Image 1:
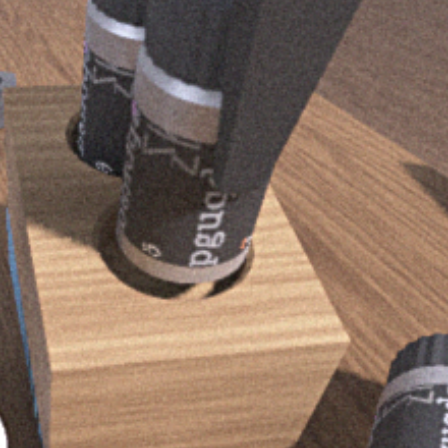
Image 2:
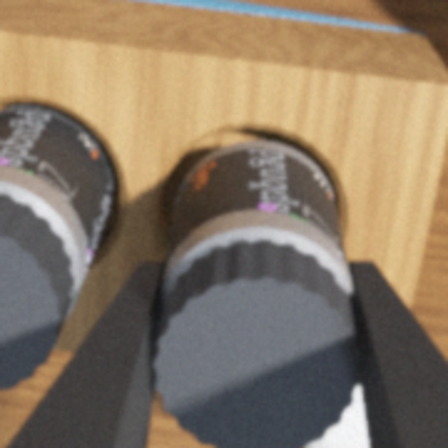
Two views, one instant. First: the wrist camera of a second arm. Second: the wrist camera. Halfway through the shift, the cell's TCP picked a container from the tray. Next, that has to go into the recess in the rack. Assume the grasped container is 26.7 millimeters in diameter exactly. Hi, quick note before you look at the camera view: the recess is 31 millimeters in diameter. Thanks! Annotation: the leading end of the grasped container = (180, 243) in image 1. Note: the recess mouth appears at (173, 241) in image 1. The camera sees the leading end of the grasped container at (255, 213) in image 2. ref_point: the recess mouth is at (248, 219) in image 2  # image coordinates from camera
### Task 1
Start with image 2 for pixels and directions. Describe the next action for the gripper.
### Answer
It's lined up and straight, so guide it straight in.
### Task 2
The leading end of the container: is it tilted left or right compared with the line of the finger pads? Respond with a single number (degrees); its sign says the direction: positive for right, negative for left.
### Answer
0
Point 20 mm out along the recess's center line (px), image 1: (189, 160)
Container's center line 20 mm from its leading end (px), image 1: (197, 162)
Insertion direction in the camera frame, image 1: [-0.05, 0.63, 0.77]
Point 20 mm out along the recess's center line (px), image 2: (248, 268)
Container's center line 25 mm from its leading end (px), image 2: (256, 275)
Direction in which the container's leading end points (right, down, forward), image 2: [0.02, -0.43, 0.90]
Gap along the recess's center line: 0.2 mm
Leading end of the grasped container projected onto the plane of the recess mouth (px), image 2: (255, 213)
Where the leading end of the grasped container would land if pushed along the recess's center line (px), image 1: (180, 244)
